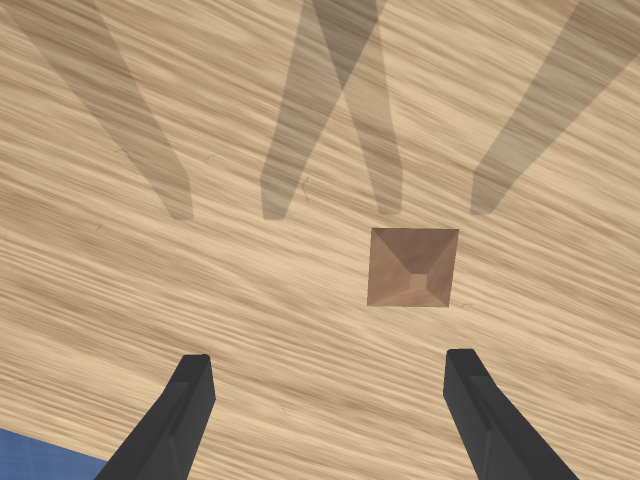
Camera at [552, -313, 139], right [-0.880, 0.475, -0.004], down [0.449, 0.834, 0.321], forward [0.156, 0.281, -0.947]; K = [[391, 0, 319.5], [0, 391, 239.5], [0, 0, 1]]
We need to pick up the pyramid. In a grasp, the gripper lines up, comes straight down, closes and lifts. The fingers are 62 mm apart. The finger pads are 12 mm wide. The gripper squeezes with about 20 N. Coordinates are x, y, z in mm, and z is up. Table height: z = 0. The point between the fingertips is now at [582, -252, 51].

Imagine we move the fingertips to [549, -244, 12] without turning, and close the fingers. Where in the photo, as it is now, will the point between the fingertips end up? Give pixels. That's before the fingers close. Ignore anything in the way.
[421, 283]

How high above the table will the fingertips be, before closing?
12 mm

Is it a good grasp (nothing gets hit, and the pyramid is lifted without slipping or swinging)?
No.

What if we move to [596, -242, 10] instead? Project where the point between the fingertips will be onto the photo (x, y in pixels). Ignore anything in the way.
[307, 339]

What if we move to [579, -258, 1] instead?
[326, 276]
